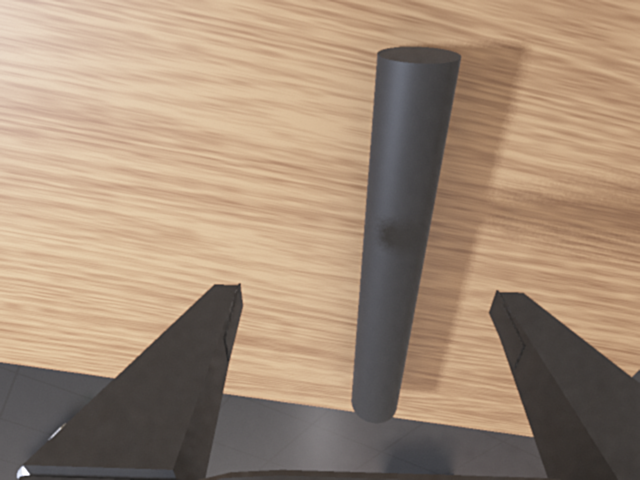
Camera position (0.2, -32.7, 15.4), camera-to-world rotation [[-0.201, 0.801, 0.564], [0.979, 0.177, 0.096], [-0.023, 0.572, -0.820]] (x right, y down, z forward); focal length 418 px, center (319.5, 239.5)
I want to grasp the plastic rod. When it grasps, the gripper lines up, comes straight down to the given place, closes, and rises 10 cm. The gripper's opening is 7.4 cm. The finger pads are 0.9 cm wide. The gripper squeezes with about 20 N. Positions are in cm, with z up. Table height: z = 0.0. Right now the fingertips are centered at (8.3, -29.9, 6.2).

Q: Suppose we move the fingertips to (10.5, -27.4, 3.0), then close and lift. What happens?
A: The fingers miss it, and close on air.

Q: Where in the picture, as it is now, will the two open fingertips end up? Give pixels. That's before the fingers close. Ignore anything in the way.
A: (311, 291) and (500, 296)

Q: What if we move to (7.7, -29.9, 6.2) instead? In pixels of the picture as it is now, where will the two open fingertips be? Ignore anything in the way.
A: (244, 278) and (501, 285)

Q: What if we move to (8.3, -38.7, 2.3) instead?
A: (11, 178) and (220, 183)

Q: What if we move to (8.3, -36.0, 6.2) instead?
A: (24, 258) and (285, 265)
